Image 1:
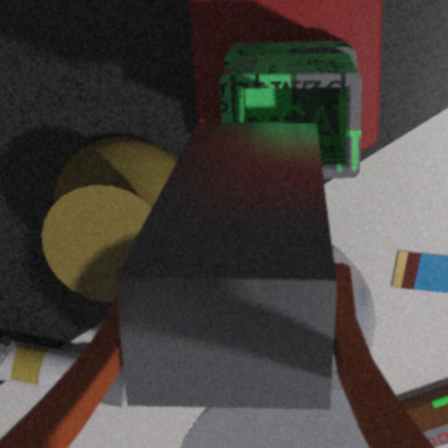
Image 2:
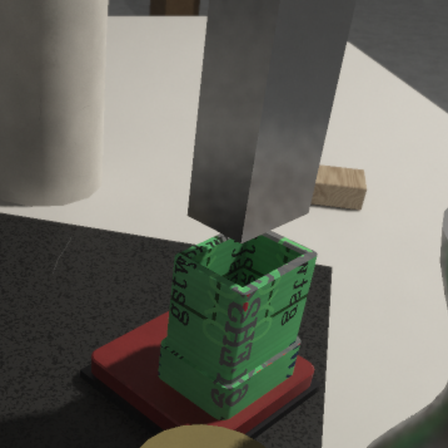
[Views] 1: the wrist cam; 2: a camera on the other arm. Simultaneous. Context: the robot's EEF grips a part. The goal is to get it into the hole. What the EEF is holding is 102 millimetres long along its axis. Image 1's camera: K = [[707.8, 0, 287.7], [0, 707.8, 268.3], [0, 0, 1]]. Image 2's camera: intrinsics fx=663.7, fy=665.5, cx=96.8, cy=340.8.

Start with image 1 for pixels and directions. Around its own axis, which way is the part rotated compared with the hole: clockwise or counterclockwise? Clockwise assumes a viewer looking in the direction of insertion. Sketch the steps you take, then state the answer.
Across its tip, its midline runs from (199, 162) to (315, 164)
Matched to the hole, that would run from (199, 164) to (315, 161)
So it's rolled about 2° clockwise
Final answer: Clockwise
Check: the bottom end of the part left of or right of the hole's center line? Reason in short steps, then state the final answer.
Tip at (257, 163), hole at (291, 128)
Gap along the axis ≈ 21.0 mm
Pushed straight in, it lands at (260, 143)
Its miss has a component of 31.5 px left
Scale that way ≈ 3.19 px/mm
Offset = 31.5 / 3.19 = 9.9 mm
Final answer: Left
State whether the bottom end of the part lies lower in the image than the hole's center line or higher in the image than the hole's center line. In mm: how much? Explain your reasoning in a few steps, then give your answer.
Tip at (257, 163), hole at (291, 128)
Gap along the axis ≈ 21.0 mm
Pushed straight in, it lands at (260, 143)
Its miss has a component of 15.5 px down in the image
Scale that way ≈ 3.14 px/mm
Offset = 15.5 / 3.14 = 4.9 mm
Final answer: Lower, 4.9 mm
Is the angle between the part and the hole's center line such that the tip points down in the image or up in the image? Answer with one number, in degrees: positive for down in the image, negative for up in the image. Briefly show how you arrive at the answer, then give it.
Tip at (257, 163)
50 mm back along its center line: (247, 225)
If it were straight, that would be at (247, 227)
The difference has a component of 1.6 px up in the image
At about 4.16 px/mm, that's 1.6 / 4.16 = 0.4 mm
Its rear end leans asin(0.4 / 50) = 0° that way
Final answer: 0
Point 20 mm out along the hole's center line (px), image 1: (291, 145)
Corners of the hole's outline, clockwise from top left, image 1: (234, 89), (347, 87), (346, 165), (238, 167)
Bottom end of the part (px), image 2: (248, 214)
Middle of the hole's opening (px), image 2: (246, 254)
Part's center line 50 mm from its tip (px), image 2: (274, 54)
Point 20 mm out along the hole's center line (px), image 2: (255, 203)
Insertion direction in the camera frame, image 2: [-0.01, 0.79, 0.62]
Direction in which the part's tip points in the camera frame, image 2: [-0.01, 0.79, 0.61]
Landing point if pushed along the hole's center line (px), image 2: (238, 268)
